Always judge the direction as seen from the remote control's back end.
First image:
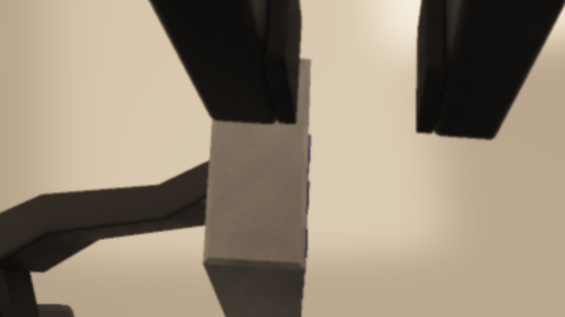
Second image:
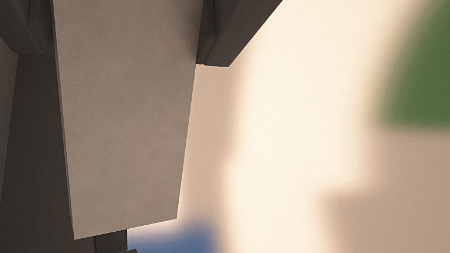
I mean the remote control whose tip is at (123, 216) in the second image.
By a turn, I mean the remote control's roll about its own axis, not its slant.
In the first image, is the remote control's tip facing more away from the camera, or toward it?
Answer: toward
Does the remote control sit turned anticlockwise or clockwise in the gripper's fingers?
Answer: anticlockwise
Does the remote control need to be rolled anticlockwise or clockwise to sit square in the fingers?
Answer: clockwise
